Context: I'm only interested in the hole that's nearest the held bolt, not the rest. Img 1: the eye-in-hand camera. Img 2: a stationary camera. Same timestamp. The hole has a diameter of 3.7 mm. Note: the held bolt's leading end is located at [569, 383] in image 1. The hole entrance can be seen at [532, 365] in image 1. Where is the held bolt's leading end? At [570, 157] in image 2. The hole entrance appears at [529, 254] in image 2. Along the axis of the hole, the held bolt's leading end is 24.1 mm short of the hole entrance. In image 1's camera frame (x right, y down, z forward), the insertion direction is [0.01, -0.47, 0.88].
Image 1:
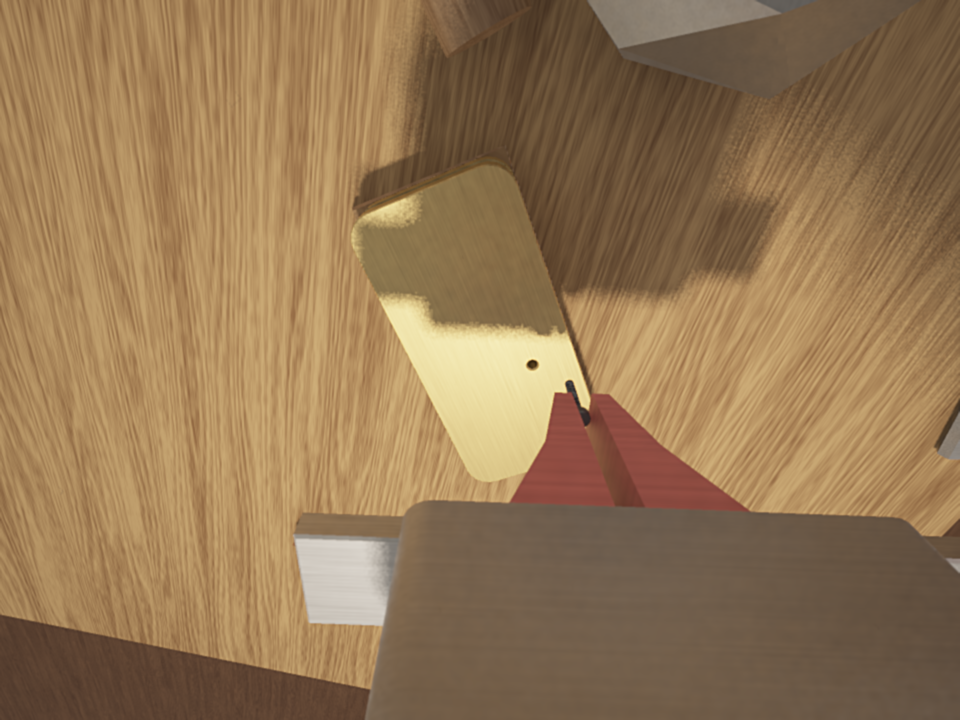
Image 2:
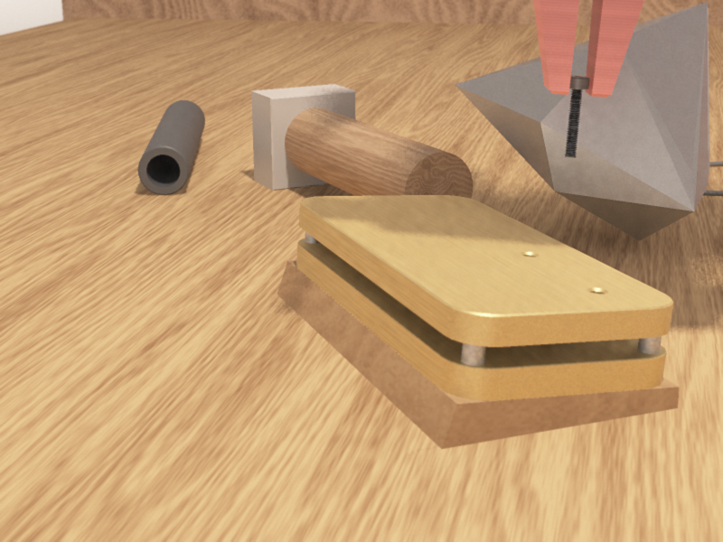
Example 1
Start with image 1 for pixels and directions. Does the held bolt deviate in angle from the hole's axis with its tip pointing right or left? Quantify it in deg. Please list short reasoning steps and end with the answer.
Tip at [569, 383]
10 mm back along its center line: [574, 400]
If it were straight, that would be at [574, 401]
The difference has a component of 0.1 px left
At about 3.48 px/mm, that's 0.1 / 3.48 = 0.0 mm
Its tail end leans asin(0.0 / 10) = 0° that way
Final answer: 0°

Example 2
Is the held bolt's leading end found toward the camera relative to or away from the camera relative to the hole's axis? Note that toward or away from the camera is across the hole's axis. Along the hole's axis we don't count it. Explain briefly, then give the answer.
Image 1: tip at [569, 383], hole at [532, 365]
Image 2: tip at [570, 157], hole at [529, 254]
Let g be the gap along the axis, d the offset away from image 1's camera, and s the offset to the right in image 1
s ≈ 10.2 mm
In image 1 it looks 7.7 mm out along the axis: 0.49 g + 0.87 d - 0.05 s = 7.7
In image 2 it looks 25.4 mm out along the axis: 0.97 g - 0.22 d + 0.1 s = 25.4
Solving: g = 24.2 mm, d = -4.2 mm
Final answer: toward

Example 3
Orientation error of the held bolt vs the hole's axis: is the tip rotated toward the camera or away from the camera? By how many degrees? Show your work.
Tip at [569, 383]
10 mm back along its center line: [574, 400]
If it were straight, that would be at [574, 401]
The difference has a component of 0.6 px toward the camera
At about 2.85 px/mm, that's 0.6 / 2.85 = 0.2 mm
Its tail end leans asin(0.2 / 10) = 1° that way, so its tip points away from the camera
Final answer: away, 1°
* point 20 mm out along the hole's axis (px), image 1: [538, 395]
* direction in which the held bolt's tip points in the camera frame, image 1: [0.02, -0.46, 0.89]
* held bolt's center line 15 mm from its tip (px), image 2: [576, 97]
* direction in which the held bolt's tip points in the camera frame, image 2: [-0.06, 0.97, 0.24]
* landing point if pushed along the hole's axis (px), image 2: [559, 249]
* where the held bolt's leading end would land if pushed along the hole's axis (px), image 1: [558, 347]

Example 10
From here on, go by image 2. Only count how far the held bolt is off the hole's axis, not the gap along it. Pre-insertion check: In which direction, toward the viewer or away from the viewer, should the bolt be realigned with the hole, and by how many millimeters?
Toward the viewer, 8.3 mm

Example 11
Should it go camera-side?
Yes.
